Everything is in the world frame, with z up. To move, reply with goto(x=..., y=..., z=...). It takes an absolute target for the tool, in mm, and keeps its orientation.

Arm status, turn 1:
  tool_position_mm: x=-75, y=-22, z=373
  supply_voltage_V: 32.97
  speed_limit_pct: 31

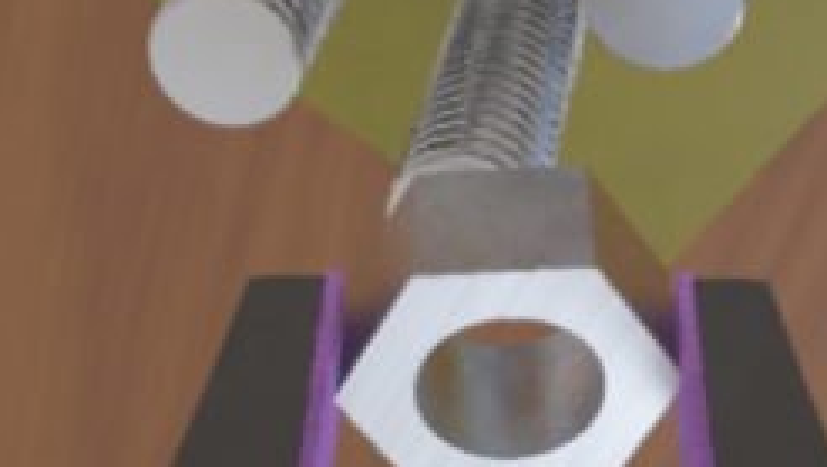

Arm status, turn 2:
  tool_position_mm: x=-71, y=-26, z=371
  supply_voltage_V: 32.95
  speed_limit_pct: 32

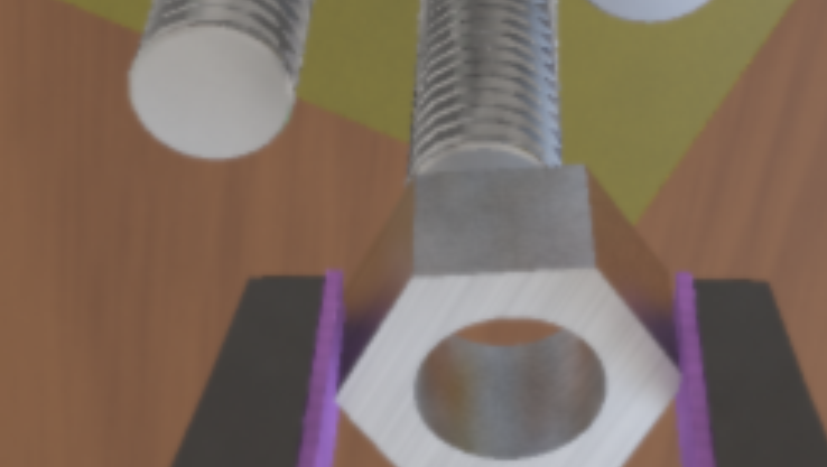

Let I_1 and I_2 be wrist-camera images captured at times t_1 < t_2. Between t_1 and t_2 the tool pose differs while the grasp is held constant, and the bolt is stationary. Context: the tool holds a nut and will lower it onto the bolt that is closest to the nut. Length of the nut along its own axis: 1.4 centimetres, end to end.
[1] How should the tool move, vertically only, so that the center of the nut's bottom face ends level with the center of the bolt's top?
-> goto(x=-71, y=-26, z=359)
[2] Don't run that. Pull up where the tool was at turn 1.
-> x=-75, y=-22, z=373
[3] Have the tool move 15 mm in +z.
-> goto(x=-71, y=-26, z=386)
